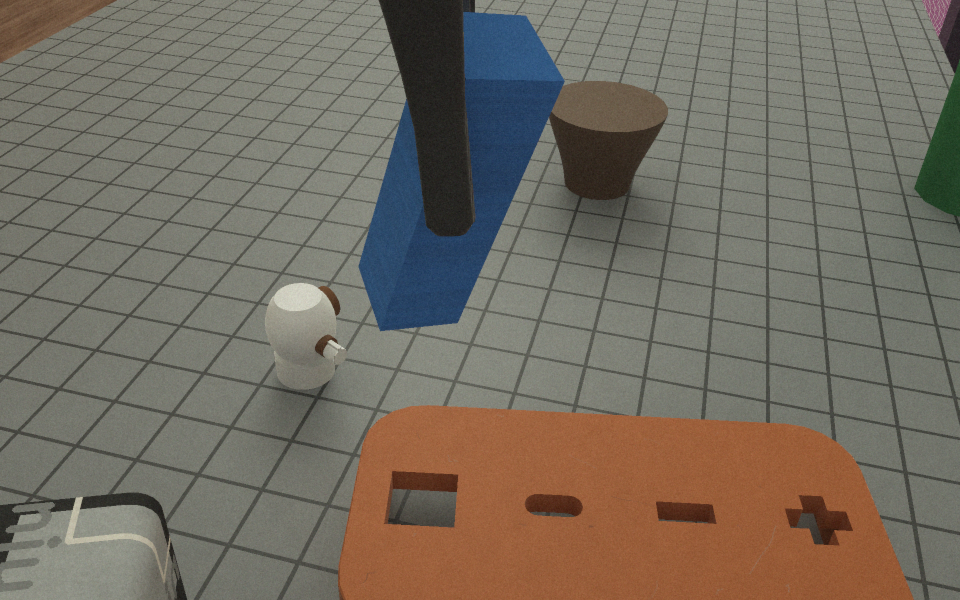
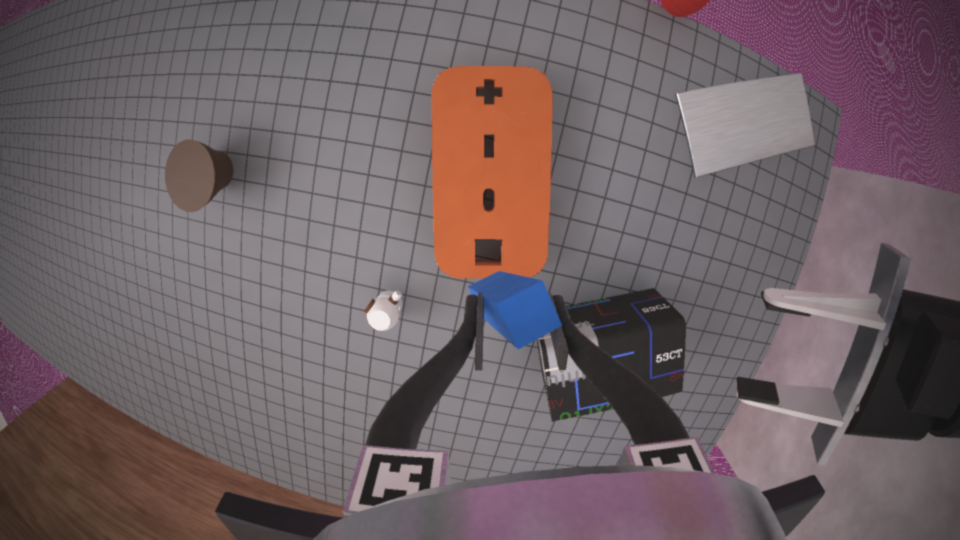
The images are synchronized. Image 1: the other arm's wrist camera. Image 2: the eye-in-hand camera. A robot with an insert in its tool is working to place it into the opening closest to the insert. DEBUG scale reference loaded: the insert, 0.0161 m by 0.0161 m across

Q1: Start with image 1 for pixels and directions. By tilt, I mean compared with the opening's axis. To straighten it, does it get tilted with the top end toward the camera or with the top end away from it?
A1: Top away

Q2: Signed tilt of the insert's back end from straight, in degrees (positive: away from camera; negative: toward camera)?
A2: -13°

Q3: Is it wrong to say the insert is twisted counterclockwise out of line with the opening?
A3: No

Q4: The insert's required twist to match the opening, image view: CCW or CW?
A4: CW

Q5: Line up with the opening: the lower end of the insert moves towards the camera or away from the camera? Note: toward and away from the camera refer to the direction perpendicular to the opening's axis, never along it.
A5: away

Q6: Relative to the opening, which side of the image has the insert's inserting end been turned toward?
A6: Left

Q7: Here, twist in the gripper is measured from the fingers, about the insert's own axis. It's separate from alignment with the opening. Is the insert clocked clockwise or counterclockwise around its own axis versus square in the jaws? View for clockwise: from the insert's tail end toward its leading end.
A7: counterclockwise

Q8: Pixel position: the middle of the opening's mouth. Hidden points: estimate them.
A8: (422, 498)

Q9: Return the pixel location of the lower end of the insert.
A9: (407, 294)

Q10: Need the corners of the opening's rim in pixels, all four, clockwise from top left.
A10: (392, 471), (458, 474), (454, 527), (384, 523)

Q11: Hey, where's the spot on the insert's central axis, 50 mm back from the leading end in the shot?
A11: (480, 92)

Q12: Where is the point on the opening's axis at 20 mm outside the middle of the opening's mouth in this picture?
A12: (421, 439)

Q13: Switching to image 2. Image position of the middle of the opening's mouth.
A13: (488, 252)

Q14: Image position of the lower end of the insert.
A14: (490, 294)

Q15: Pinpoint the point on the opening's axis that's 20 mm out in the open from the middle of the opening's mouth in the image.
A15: (488, 262)

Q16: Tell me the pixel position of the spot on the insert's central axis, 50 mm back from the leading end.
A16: (522, 311)

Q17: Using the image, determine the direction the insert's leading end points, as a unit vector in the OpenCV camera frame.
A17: [-0.18, -0.05, 0.98]

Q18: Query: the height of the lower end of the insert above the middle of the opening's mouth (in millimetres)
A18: 61 mm

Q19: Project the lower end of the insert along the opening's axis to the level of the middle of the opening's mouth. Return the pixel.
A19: (490, 256)

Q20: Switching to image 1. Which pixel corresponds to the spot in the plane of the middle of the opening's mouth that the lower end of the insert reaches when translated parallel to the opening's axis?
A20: (411, 501)
